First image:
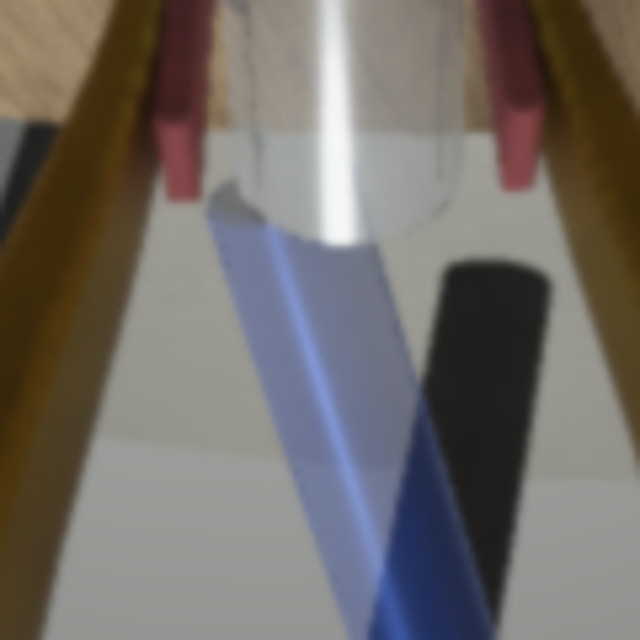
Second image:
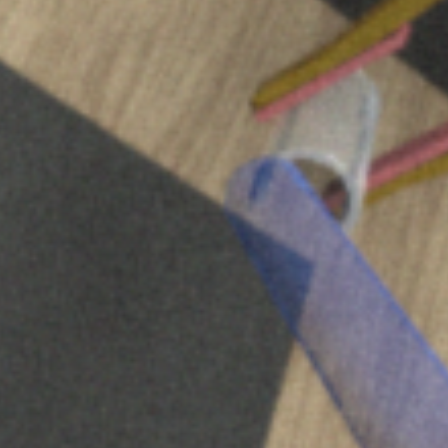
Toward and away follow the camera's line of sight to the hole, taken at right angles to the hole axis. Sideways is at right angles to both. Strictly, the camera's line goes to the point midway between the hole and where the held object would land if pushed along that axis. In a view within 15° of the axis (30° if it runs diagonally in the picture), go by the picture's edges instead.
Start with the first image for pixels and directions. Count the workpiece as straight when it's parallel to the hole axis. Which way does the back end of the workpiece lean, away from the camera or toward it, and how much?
Toward the camera, 22 degrees.
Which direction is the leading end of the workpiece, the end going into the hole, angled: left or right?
left
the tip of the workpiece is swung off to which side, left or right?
left
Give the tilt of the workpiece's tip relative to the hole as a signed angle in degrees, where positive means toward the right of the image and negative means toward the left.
-13°
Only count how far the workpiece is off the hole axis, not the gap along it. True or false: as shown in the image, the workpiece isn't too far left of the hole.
False
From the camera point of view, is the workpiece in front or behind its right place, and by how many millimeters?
Behind, 3.8 mm
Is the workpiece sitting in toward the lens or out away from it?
out
